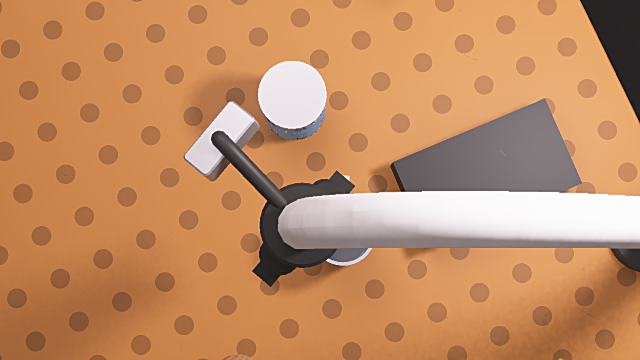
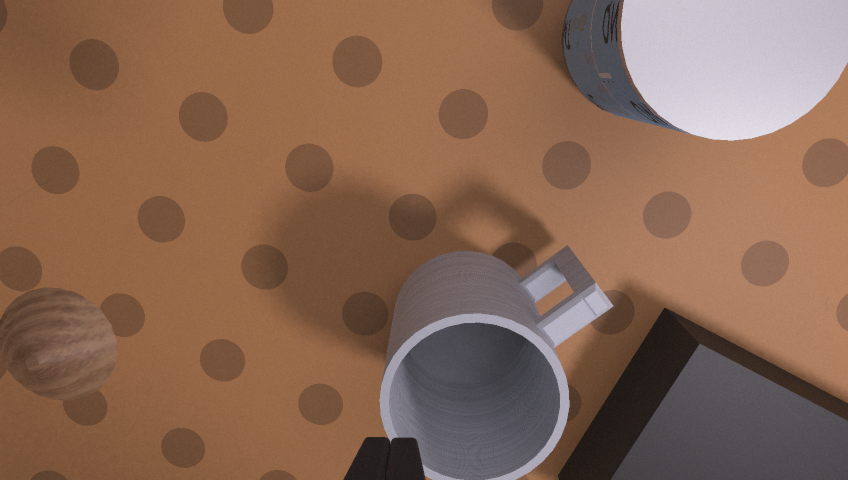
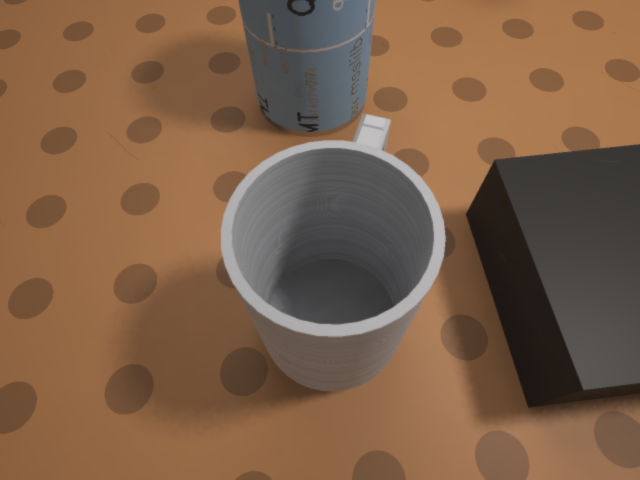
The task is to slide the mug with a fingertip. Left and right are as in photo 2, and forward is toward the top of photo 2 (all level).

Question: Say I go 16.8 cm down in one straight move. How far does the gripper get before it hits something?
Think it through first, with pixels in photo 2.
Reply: Path of the gripper's tip: (390, 447) to (412, 268)
Height above the table: 18.4 cm to 1.6 cm
After 9.0 cm, a finger hits the mug at (420, 331).
Answer: About 9.0 cm
